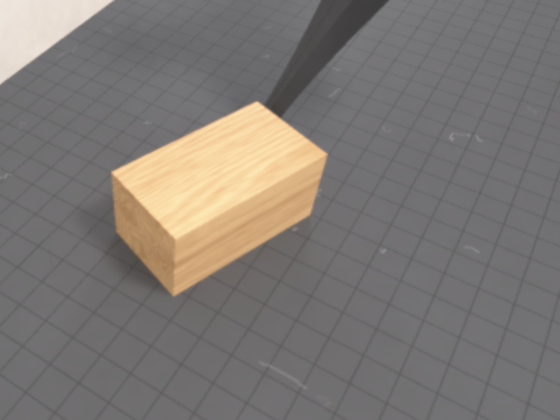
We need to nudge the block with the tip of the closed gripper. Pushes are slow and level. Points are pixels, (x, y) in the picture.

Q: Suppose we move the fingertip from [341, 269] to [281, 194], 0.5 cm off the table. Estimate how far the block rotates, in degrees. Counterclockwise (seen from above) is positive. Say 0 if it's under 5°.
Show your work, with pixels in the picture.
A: In the picture, it goes mostly up.
The center of mass is at [217, 194]. Projected to the push's height, it's at [214, 216].
The push's line passes right of the center of mass.
Pushing up, right of the center of mass, turns it counterclockwise.
Answer: 17
